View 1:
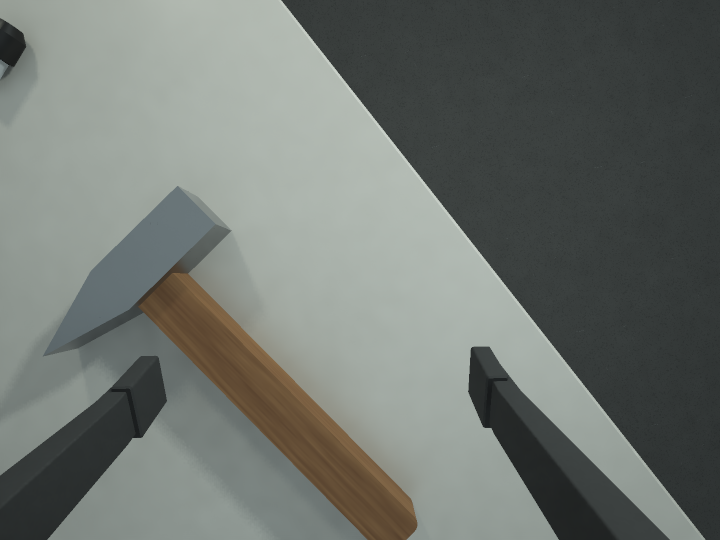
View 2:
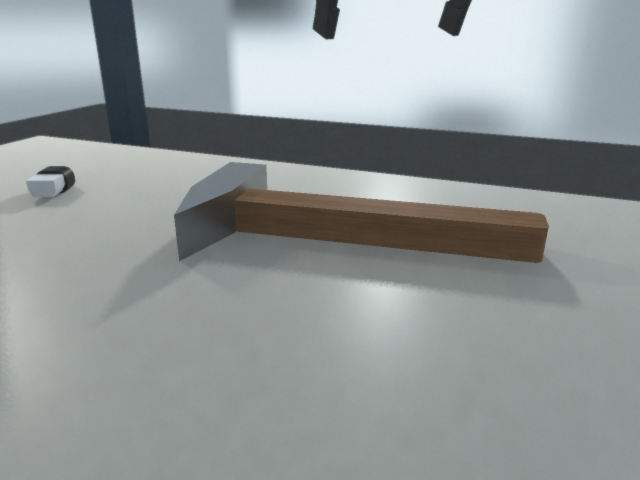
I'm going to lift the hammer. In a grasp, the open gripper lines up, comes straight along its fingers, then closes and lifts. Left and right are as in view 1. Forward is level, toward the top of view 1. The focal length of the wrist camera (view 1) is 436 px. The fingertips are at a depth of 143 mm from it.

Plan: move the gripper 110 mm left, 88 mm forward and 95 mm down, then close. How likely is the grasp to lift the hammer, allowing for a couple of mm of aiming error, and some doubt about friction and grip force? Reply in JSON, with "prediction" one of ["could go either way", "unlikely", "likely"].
{"prediction": "unlikely"}
